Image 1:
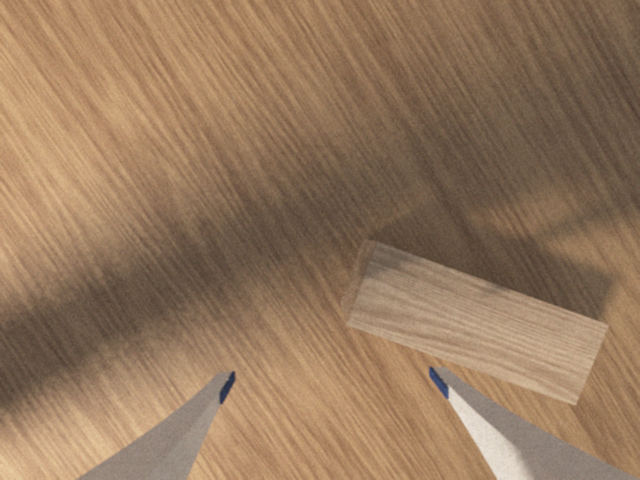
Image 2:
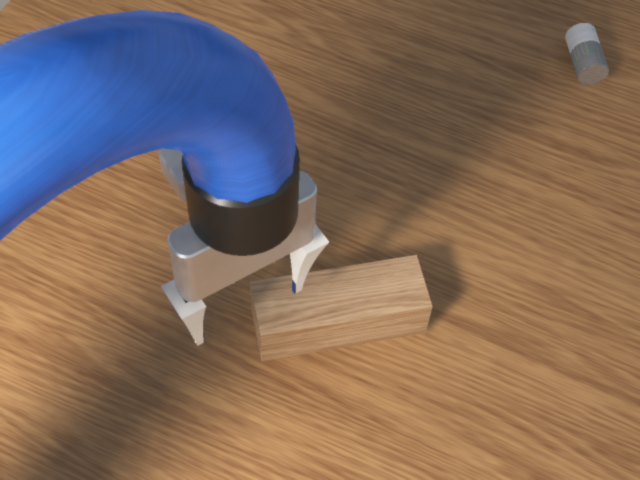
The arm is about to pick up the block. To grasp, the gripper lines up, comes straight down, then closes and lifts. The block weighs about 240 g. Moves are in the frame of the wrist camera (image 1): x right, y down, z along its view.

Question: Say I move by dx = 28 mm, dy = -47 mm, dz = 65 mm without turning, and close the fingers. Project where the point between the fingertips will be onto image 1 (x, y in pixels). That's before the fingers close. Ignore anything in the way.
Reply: (369, 256)

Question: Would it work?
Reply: No
